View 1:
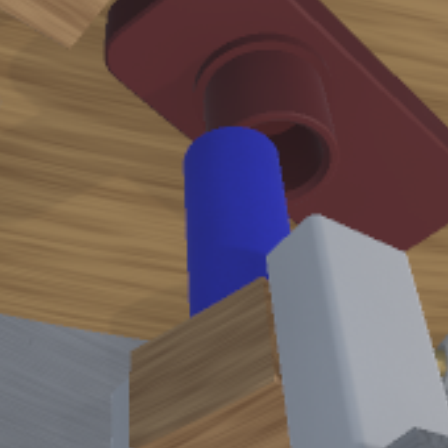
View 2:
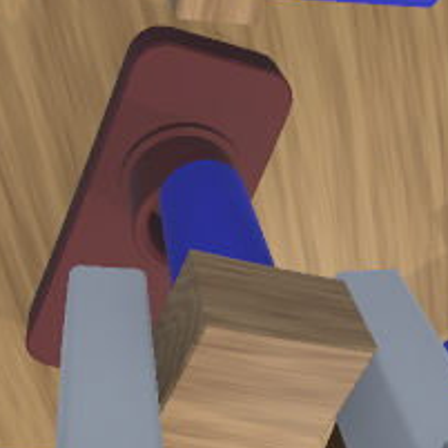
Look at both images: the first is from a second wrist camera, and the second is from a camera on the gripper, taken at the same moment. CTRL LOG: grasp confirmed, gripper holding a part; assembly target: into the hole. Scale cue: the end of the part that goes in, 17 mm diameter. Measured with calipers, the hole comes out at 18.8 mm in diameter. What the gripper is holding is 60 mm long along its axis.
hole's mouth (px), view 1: (274, 163)
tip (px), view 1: (231, 162)
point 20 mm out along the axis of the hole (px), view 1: (286, 238)
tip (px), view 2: (202, 198)
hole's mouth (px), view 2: (192, 228)
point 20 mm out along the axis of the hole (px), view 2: (204, 281)
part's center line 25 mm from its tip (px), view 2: (220, 267)
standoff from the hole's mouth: 5.8 mm
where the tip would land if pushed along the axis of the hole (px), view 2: (198, 184)
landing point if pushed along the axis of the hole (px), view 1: (228, 141)
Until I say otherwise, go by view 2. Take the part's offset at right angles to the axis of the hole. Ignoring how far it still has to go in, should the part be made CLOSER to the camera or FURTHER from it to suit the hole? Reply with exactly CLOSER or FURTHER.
FURTHER
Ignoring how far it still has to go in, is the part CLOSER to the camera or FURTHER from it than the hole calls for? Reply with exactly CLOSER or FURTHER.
CLOSER
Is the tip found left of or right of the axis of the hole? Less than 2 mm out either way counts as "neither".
right
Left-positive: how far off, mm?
-3.3 mm
